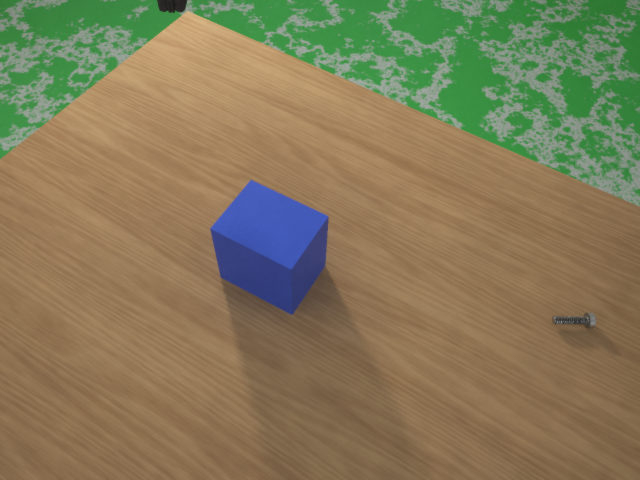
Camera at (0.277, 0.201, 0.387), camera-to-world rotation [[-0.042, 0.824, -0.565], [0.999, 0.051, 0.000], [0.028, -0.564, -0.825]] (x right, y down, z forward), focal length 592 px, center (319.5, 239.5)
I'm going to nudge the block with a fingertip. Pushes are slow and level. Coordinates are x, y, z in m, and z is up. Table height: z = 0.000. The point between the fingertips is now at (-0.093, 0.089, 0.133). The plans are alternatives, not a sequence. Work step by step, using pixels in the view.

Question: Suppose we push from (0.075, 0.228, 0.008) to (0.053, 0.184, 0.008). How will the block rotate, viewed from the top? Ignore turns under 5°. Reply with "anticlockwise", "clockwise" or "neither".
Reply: Center of mass: (271, 248)
Path: (354, 307) to (295, 277)
The line of the push goes through the center of mass.
That leaves almost no lever to turn it.
Answer: neither

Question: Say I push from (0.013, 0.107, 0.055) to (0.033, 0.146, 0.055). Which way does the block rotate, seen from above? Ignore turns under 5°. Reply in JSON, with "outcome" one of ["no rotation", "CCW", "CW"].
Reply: Center of mass: (271, 248)
Path: (191, 190) to (243, 215)
The line of the push goes through the center of mass.
That leaves almost no lever to turn it.
Answer: {"outcome": "no rotation"}
